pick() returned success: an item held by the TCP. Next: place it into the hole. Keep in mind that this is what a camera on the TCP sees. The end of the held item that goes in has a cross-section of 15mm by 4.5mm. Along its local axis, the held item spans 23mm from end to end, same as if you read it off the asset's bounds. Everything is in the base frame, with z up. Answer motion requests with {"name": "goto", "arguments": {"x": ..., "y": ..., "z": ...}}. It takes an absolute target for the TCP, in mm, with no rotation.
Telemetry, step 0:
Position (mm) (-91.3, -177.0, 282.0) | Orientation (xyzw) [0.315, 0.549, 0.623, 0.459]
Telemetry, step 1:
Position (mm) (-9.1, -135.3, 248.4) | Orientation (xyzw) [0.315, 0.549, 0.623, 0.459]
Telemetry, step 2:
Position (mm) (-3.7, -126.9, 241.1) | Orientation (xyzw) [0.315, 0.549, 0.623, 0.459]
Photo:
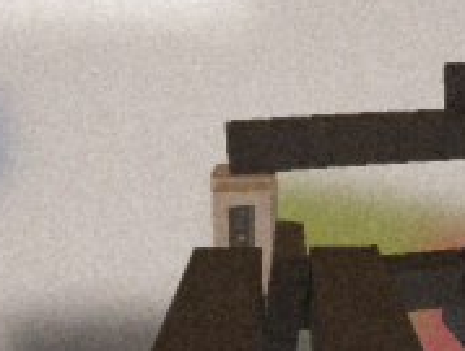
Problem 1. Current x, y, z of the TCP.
(-3.7, -126.9, 241.1)
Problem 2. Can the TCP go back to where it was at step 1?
{"name": "goto", "arguments": {"x": -9.1, "y": -135.3, "z": 248.4}}
